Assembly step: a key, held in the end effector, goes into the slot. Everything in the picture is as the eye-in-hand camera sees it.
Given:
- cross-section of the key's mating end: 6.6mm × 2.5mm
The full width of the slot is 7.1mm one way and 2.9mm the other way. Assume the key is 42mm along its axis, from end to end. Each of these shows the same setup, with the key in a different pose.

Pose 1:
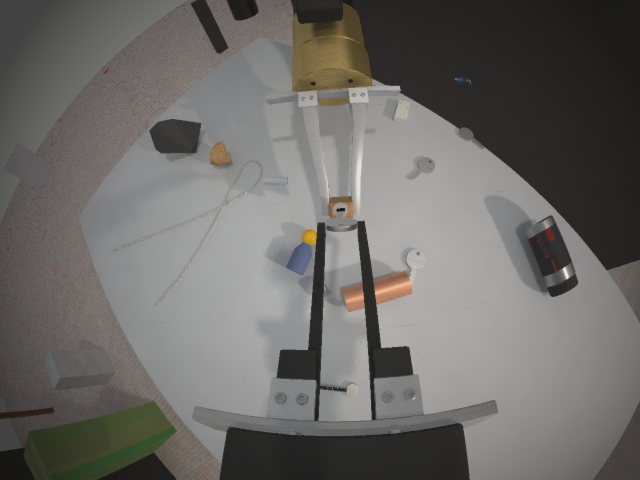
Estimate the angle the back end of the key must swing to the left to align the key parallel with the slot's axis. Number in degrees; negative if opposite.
0

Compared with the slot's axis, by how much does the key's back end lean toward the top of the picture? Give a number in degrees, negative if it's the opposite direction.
0

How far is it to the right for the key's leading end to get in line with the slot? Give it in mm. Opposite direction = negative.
0.1
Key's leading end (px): [340, 212]
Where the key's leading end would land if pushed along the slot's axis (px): [340, 209]
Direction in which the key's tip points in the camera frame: [0.06, -0.34, 0.94]

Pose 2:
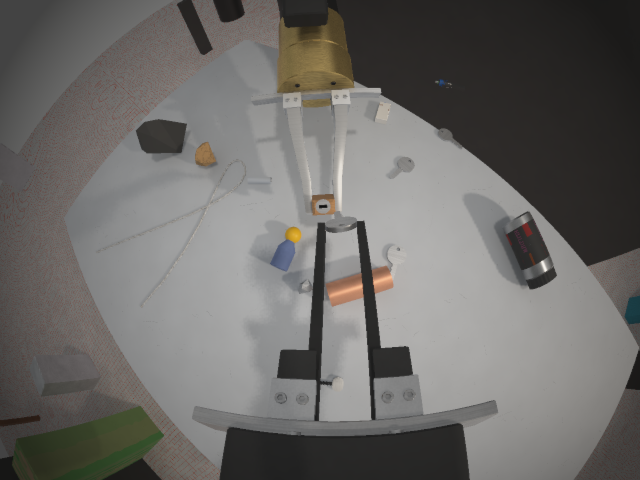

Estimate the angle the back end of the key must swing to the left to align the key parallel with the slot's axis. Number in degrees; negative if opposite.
0

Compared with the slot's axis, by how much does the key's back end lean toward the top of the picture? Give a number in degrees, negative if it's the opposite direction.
-1

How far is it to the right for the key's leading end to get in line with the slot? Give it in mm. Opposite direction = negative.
-11.3
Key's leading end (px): [337, 212]
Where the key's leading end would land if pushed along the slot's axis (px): [336, 207]
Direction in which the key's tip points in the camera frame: [-0.01, -0.35, 0.94]

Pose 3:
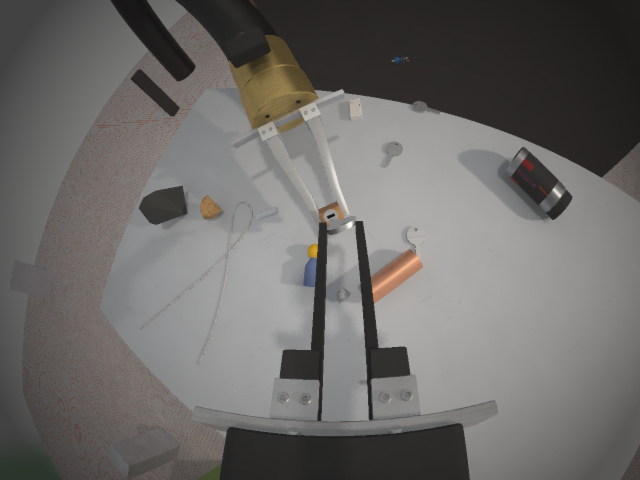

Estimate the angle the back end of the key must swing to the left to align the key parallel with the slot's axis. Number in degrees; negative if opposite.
9

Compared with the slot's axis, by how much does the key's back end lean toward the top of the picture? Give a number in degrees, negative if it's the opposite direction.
7

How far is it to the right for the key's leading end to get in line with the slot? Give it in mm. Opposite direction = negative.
0.9
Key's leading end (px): [332, 220]
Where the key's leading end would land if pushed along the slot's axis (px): [330, 213]
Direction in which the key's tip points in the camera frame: [-0.17, -0.17, 0.97]

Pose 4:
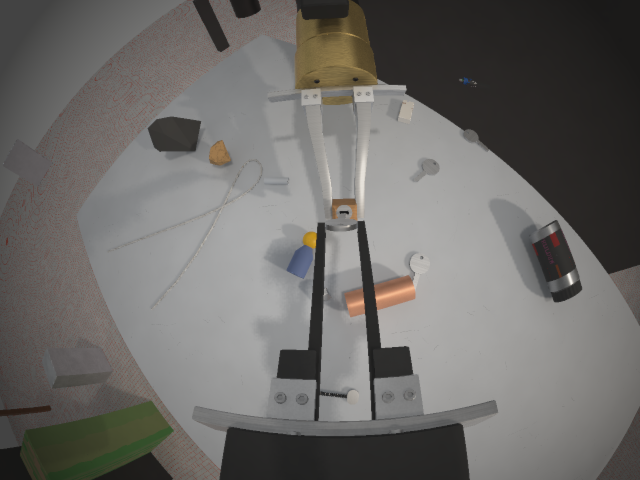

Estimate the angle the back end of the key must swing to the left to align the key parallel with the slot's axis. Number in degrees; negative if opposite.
-5

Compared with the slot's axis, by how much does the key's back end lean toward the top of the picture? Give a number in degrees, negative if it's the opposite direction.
2

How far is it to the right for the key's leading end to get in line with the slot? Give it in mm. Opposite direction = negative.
-0.1
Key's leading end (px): [344, 214]
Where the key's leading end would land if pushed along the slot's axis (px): [344, 214]
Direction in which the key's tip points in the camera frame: [0.16, -0.30, 0.94]

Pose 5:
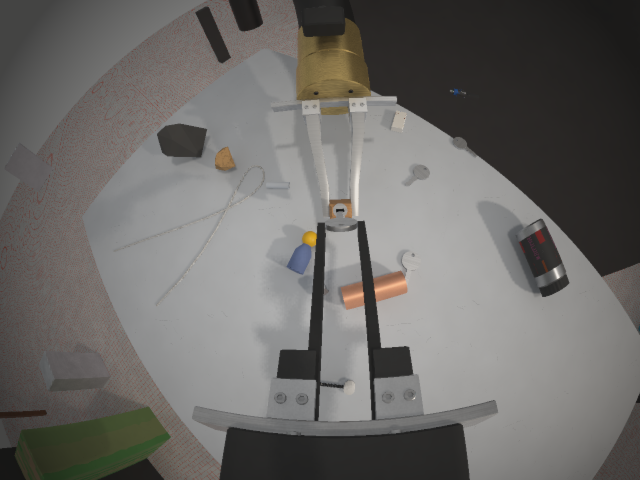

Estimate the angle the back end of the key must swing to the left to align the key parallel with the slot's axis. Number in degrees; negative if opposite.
0

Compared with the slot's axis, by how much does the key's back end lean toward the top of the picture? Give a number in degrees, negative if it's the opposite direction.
-3
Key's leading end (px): [340, 212]
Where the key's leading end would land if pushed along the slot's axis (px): [340, 207]
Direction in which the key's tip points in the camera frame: [0.06, -0.34, 0.94]

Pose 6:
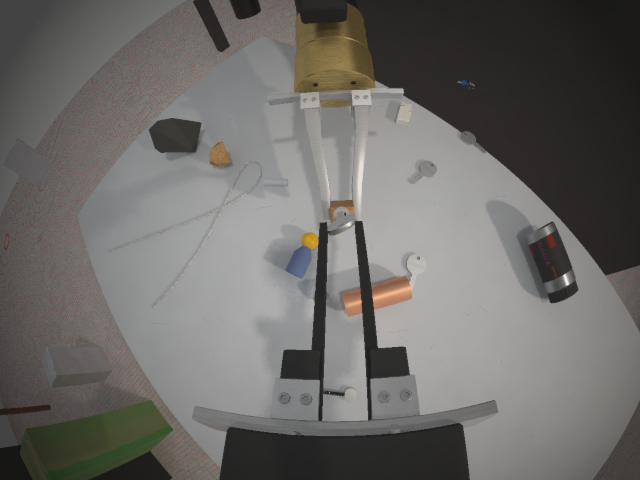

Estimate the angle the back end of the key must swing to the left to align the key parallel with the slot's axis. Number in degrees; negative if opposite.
0

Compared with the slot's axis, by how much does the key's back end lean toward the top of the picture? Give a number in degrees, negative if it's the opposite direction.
0

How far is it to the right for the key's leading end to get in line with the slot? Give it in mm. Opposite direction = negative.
0.5
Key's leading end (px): [341, 212]
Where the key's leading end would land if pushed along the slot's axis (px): [341, 211]
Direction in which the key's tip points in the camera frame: [0.06, -0.34, 0.94]

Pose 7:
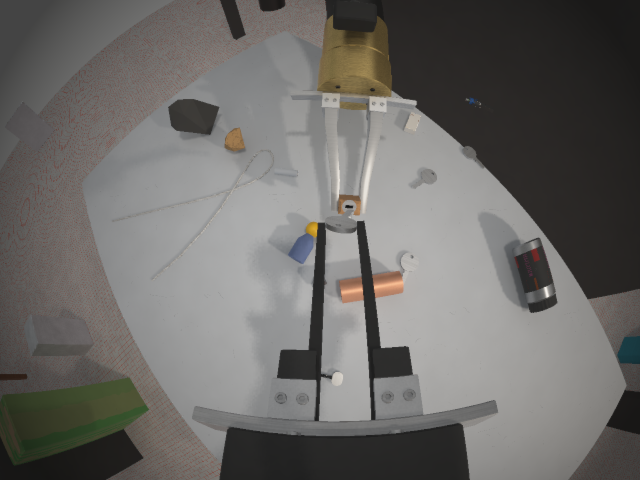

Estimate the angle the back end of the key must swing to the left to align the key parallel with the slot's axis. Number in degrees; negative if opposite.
-16

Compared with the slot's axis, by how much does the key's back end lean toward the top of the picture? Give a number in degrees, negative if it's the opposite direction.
-3

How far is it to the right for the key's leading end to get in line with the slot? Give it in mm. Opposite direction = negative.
-0.8
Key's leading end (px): [351, 211]
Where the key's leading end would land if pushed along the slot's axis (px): [350, 203]
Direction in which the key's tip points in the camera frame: [0.34, -0.38, 0.86]

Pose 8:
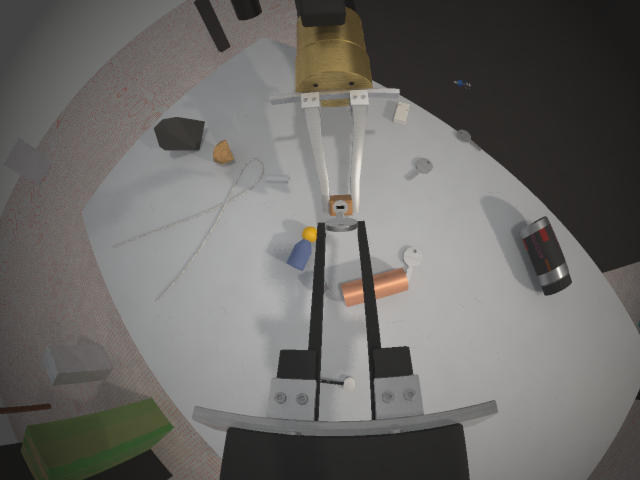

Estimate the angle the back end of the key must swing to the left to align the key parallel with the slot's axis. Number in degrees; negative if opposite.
0

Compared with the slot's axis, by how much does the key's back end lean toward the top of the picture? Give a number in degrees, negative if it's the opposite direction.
0

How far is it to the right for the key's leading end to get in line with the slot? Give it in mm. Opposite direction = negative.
0.0
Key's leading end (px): [340, 212]
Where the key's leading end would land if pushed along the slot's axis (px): [340, 207]
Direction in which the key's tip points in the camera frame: [0.06, -0.34, 0.94]
